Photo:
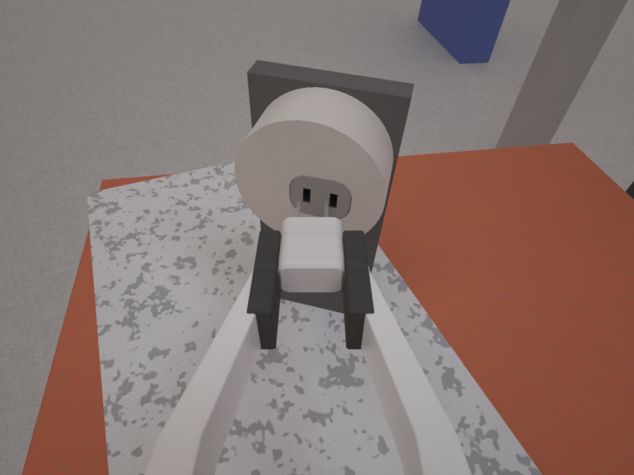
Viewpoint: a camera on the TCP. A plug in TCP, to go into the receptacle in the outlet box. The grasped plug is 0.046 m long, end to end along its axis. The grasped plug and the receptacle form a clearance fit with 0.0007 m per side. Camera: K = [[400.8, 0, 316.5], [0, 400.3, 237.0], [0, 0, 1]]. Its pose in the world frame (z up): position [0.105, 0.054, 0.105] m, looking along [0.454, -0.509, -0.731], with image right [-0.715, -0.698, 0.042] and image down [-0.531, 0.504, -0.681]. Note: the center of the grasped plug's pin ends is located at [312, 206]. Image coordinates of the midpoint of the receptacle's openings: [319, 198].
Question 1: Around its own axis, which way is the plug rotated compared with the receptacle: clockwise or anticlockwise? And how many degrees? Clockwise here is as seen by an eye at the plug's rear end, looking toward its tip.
anticlockwise, 3°
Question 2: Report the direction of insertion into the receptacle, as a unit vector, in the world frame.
[0.50, -0.86, 0.00]
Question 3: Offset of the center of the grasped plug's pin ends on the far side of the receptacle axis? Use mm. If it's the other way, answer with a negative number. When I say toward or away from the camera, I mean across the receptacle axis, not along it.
3.0
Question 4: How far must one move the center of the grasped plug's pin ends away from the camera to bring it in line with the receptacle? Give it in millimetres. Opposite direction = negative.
-3.0
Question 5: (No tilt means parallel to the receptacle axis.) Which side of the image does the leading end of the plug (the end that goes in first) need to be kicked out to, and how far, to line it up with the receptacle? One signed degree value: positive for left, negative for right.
-12°
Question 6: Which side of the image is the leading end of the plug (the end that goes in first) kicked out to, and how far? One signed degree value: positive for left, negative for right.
12°
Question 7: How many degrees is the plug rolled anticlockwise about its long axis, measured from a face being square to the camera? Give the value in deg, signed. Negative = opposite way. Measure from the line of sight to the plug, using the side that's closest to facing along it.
1
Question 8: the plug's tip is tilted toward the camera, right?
no
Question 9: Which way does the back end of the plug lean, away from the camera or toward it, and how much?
Toward the camera, 9 degrees.
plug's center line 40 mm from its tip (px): [311, 268]
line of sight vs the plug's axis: 37°
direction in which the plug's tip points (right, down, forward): [0.00, -0.66, 0.75]
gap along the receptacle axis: 3.7 mm
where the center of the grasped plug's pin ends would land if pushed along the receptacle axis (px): [314, 201]
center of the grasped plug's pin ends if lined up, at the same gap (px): [317, 203]
